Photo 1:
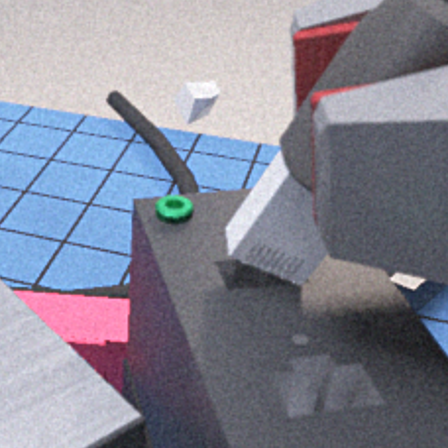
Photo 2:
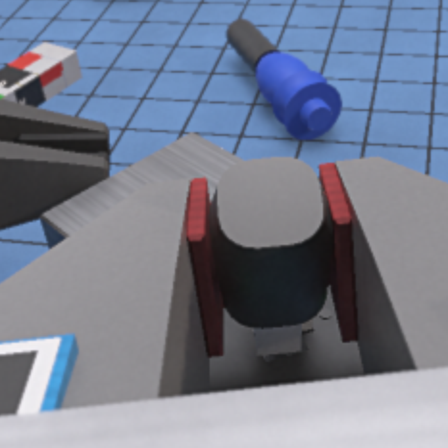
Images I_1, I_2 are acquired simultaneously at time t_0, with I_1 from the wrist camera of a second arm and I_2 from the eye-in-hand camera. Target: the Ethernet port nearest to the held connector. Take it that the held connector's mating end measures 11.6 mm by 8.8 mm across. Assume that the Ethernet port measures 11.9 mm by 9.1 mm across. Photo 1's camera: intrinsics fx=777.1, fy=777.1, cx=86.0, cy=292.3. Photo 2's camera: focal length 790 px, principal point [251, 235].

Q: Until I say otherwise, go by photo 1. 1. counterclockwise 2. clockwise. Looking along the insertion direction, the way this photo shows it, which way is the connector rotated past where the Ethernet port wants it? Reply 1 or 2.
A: 2
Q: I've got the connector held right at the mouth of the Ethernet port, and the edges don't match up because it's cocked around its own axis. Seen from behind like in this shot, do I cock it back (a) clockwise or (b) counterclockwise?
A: b
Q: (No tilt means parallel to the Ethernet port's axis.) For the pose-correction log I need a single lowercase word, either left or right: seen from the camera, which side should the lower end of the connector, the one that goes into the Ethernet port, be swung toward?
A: right
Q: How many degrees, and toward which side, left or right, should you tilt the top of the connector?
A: 23 degrees, left
